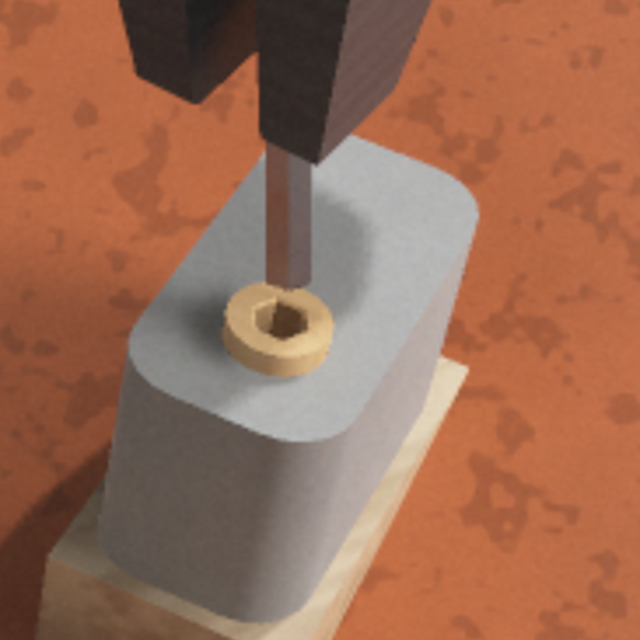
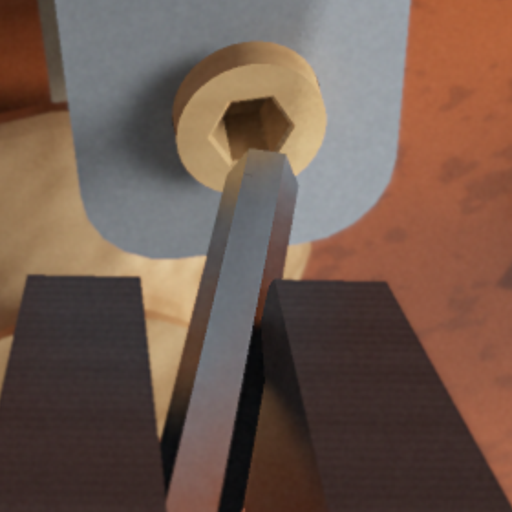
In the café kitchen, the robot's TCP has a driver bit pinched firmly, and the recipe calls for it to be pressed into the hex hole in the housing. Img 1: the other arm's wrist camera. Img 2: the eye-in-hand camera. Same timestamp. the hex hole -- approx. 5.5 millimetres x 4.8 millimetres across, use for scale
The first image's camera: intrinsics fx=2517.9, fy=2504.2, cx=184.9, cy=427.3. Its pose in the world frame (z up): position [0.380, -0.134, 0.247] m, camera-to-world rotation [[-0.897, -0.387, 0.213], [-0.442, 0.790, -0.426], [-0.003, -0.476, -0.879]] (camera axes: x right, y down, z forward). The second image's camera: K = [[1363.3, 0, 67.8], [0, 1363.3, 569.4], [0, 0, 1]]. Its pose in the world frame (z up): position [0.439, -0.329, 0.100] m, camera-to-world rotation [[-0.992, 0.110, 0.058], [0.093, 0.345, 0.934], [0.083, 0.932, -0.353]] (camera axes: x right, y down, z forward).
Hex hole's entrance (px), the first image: (279, 318)
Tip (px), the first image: (289, 280)
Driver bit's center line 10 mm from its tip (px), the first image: (289, 185)
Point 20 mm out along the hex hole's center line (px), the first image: (314, 160)
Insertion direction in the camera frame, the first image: [-0.13, 0.69, 0.71]
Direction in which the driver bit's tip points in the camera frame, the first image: [0.02, 0.85, 0.53]
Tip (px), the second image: (263, 177)
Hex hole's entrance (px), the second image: (251, 131)
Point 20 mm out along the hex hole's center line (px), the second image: (295, 324)
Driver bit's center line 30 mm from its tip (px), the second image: (204, 455)
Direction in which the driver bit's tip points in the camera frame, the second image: [0.20, -0.68, 0.70]
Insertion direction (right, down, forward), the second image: [-0.05, -0.78, 0.62]
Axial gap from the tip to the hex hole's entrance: 5.2 mm
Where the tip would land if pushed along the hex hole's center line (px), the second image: (252, 132)
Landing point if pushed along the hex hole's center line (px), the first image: (280, 319)
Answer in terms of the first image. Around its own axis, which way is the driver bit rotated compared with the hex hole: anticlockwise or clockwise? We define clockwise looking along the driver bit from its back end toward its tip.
Clockwise
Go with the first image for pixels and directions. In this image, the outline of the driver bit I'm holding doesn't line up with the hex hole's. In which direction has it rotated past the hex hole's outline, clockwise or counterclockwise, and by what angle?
Clockwise, 9°.
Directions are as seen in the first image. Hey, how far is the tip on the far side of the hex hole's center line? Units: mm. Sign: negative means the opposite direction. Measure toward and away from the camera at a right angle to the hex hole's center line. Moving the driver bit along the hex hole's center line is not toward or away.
-0.1
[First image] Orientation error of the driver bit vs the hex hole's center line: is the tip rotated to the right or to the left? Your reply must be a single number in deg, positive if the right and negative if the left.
11
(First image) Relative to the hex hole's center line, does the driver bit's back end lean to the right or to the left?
Left
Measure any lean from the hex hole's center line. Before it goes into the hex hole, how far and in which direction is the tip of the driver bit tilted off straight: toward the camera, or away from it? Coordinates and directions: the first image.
12° toward the camera
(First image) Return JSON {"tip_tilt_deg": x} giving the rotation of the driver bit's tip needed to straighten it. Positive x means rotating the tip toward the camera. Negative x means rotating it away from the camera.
{"tip_tilt_deg": -12}
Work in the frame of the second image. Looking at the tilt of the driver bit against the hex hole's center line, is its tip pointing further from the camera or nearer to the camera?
Further
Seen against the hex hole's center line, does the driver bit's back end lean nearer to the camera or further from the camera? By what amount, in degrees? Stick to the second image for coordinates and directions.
Nearer, 11°
